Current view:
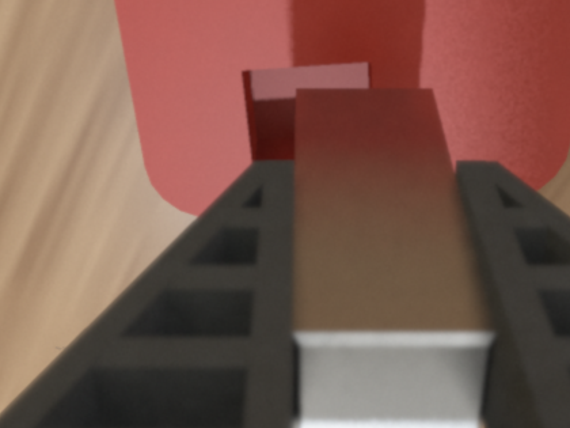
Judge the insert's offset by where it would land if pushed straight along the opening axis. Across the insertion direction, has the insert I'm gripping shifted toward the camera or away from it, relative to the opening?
It has shifted toward the camera.

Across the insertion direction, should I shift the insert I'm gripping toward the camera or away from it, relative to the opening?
I should shift it away from the camera.

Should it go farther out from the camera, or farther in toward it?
Farther out from the camera, 2.0 mm.

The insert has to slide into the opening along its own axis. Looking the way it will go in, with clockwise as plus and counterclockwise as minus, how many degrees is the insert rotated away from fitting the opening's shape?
+4°

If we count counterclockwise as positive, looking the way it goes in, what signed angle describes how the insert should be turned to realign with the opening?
4°

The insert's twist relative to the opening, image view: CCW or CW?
CW

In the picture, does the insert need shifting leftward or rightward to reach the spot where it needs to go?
It needs shifting leftward.
